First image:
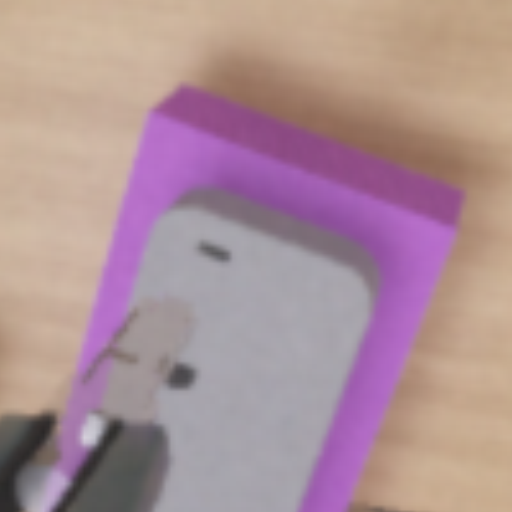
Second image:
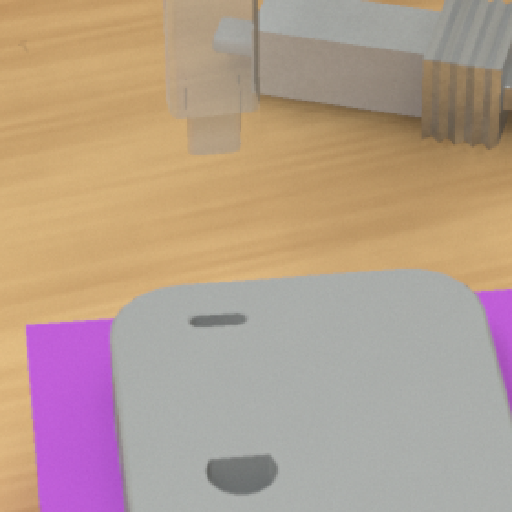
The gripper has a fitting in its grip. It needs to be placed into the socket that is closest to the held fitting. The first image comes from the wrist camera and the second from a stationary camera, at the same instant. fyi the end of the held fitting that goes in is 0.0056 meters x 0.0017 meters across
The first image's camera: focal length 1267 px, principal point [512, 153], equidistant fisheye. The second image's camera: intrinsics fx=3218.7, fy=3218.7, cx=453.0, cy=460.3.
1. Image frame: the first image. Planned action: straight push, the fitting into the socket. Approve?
No. Twist the fitting 3° clockwise, as seen from its back end. Then slide it straight in.
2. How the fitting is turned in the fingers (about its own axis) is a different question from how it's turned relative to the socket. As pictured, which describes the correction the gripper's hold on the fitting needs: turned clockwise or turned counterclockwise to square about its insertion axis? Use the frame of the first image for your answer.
It needs to be turned counterclockwise.
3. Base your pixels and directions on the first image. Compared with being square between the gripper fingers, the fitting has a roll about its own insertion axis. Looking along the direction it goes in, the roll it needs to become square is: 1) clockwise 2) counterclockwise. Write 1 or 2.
2
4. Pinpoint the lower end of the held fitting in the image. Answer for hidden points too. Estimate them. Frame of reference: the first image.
[177, 302]
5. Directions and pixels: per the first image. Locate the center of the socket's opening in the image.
[213, 252]
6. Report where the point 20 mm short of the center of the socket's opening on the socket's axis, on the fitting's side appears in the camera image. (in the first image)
[181, 296]
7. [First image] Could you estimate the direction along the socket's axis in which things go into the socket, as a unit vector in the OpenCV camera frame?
[0.04, -0.28, 0.96]
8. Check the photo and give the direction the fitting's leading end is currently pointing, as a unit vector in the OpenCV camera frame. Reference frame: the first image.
[0.04, -0.28, 0.96]
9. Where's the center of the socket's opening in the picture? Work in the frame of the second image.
[218, 318]
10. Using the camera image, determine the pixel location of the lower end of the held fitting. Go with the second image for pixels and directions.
[214, 149]
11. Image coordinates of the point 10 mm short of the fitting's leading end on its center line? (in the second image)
[212, 70]
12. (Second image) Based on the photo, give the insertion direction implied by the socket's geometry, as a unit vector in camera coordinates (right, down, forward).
[-0.03, 0.75, 0.67]
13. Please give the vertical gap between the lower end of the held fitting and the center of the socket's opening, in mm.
22.5
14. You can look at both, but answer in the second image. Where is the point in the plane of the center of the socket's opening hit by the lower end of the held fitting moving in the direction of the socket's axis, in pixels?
[218, 317]
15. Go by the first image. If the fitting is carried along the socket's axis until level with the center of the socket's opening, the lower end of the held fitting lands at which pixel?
[214, 251]
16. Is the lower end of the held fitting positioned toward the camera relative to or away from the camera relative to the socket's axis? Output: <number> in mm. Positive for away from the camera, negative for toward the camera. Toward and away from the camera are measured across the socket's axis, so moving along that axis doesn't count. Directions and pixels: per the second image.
+0.1
